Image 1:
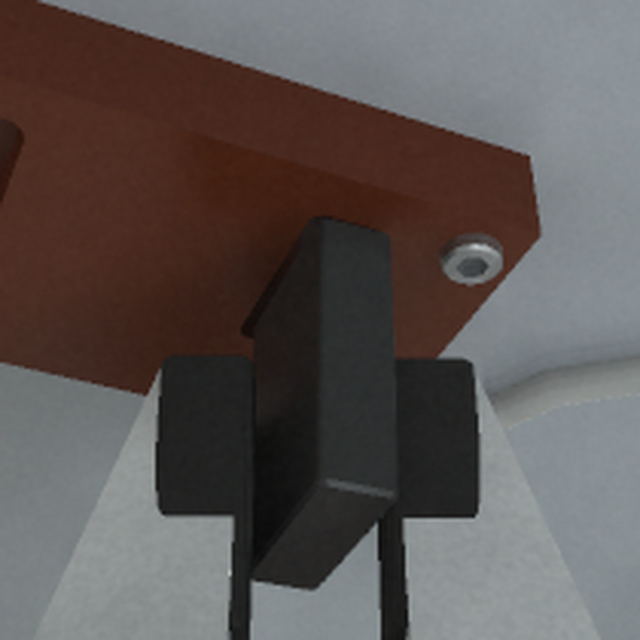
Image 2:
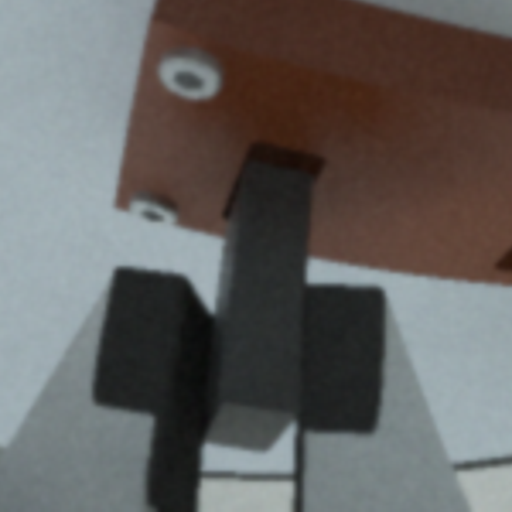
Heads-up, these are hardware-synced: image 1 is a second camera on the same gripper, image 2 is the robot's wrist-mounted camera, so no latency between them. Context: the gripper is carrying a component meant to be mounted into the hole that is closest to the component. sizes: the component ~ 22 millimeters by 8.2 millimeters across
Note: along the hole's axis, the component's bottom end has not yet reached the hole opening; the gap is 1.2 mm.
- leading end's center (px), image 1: (319, 282)
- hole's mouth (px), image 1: (311, 287)
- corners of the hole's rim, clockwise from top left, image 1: (314, 212), (394, 235), (309, 353), (236, 334)
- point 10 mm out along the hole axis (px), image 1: (311, 360)
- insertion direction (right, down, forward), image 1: [0.00, -0.77, 0.64]
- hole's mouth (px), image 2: (270, 191)
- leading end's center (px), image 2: (266, 207)
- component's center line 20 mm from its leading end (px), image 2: (252, 346)
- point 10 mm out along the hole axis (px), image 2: (262, 259)
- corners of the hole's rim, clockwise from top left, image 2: (252, 138), (330, 157), (285, 235), (219, 219)
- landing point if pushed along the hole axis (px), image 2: (267, 199)
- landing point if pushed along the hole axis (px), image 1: (319, 274)
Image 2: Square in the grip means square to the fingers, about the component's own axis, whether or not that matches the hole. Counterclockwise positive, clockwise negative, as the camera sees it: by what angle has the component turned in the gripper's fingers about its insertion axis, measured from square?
-20°
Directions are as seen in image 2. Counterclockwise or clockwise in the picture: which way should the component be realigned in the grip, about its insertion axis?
counterclockwise
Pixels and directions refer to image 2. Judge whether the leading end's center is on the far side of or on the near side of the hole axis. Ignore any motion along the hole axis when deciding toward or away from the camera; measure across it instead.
far side
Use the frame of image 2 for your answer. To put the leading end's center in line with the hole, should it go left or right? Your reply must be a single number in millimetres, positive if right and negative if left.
0.3
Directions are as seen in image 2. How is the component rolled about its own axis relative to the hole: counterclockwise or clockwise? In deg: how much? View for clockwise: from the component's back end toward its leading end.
3° counterclockwise
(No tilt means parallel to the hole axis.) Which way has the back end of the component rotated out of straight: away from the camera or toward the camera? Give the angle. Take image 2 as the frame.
Toward the camera, 2°
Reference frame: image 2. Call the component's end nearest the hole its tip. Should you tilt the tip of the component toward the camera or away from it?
toward
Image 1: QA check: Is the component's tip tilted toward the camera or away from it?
The tip is tilted 2° toward the camera.
